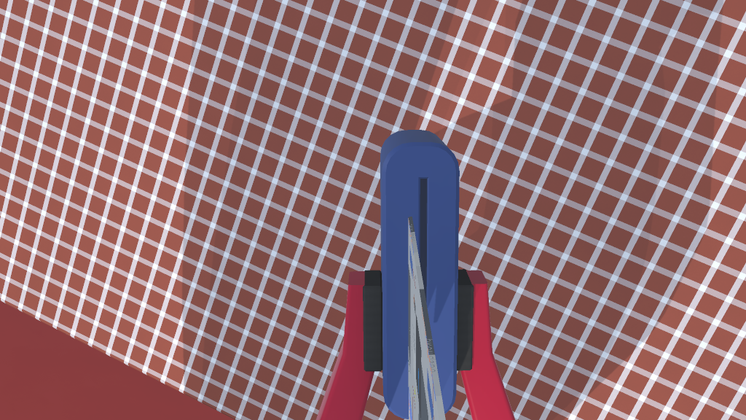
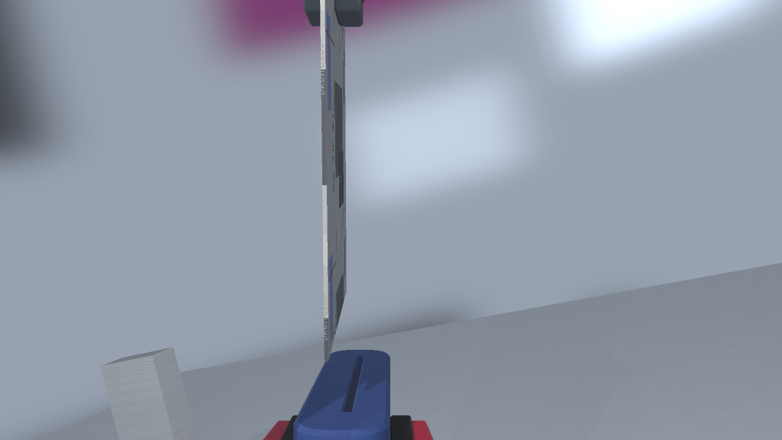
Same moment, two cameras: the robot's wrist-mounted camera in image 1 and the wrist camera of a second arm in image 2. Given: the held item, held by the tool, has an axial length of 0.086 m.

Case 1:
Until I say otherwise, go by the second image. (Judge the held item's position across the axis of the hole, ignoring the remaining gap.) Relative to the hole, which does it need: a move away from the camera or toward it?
away

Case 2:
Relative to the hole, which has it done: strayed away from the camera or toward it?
toward

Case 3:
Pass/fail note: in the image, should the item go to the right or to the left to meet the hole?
To the right

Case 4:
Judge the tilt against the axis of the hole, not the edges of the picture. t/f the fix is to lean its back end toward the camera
false

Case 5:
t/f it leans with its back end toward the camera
true

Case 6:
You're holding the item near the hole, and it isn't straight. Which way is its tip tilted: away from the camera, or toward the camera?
away
